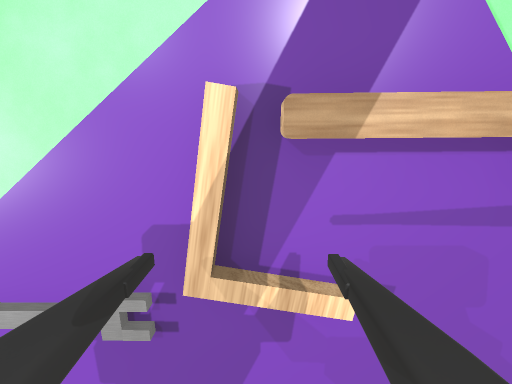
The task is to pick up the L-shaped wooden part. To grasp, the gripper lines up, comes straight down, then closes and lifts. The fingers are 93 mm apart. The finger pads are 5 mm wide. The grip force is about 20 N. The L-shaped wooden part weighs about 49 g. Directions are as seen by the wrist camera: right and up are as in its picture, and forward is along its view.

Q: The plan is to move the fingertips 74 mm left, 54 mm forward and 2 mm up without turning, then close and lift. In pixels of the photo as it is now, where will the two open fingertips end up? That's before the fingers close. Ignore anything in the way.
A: (87, 236) and (208, 236)

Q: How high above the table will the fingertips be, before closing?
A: 2 mm

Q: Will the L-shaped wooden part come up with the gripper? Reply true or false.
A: false

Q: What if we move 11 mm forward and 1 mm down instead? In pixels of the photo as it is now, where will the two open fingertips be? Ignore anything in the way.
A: (162, 256) and (321, 257)

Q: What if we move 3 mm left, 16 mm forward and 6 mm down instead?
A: (161, 261) and (315, 262)

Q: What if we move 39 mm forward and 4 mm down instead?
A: (177, 249) and (311, 249)

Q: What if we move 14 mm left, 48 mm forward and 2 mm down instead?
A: (163, 243) and (289, 243)
